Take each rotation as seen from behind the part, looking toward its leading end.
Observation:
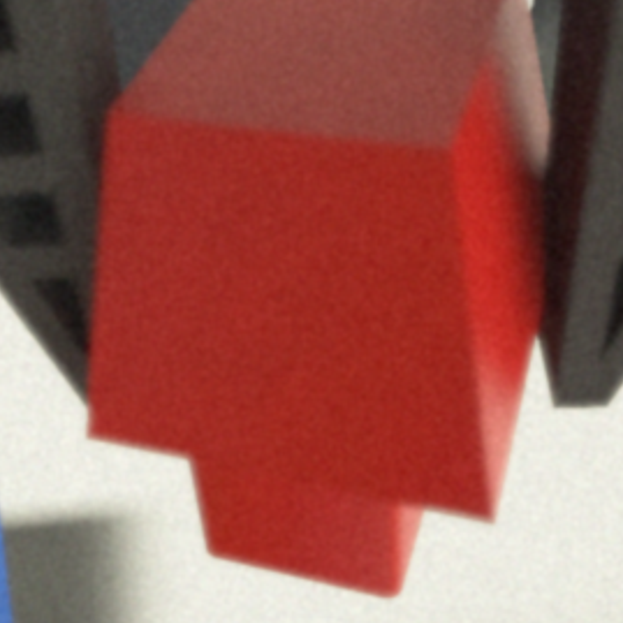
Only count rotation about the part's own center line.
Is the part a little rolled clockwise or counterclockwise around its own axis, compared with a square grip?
clockwise
